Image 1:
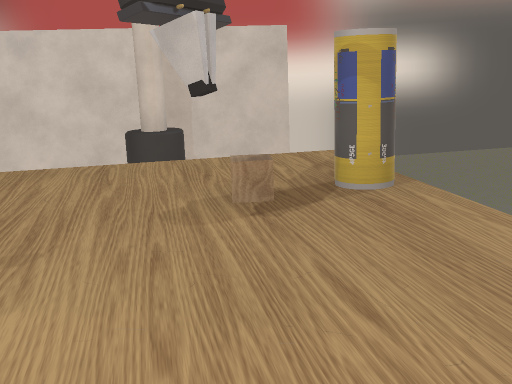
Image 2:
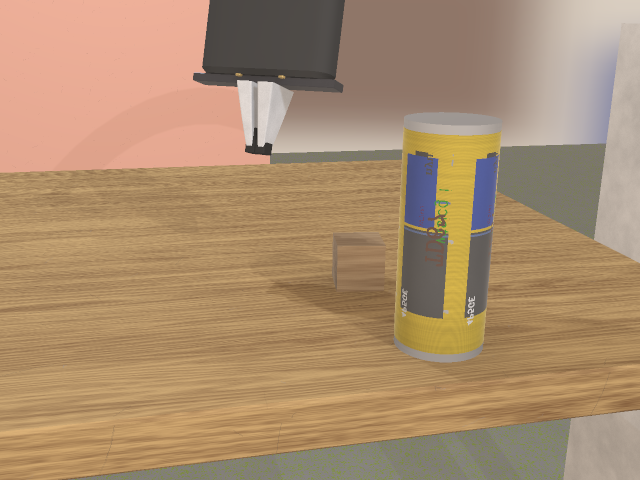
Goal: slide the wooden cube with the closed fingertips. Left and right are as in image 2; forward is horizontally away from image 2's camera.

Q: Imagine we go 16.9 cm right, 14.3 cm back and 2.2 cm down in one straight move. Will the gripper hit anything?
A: Yes.
